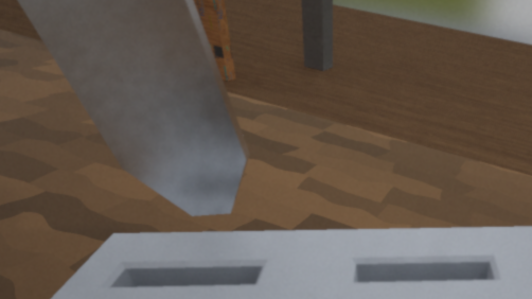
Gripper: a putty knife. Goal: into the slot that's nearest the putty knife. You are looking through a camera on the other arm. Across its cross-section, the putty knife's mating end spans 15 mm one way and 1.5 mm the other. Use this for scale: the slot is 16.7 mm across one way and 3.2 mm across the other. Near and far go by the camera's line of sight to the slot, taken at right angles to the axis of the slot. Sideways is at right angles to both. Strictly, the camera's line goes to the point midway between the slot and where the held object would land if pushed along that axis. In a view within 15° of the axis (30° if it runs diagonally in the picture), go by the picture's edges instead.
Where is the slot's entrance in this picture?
[187, 272]
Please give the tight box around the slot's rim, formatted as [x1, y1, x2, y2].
[107, 262, 262, 284]
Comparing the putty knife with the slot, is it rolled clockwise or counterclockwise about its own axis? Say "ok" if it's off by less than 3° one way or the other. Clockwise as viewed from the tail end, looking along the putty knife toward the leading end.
ok
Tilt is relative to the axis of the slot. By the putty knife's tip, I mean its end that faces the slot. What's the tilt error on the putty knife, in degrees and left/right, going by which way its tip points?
4° right
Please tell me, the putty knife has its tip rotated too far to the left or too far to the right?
Too far to the right.
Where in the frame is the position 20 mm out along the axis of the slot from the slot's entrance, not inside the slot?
[107, 106]
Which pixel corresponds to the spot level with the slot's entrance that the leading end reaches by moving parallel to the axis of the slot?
[216, 224]
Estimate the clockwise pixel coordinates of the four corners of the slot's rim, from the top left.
[123, 265], [262, 262], [254, 281], [107, 284]
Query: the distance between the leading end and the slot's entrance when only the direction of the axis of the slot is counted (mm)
1.9 mm
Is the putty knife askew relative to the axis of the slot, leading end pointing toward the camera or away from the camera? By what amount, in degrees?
0°
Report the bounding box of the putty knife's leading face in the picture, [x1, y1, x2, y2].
[192, 209, 232, 216]
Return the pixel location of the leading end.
[212, 213]
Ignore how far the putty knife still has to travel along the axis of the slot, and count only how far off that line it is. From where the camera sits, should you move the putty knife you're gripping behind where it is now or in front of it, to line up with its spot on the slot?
In front
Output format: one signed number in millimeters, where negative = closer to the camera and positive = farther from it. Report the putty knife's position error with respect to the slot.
8.1
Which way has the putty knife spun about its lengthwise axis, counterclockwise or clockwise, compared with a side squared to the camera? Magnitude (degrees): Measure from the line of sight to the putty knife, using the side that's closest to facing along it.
clockwise, 33°
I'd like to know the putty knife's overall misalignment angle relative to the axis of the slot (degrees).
4°
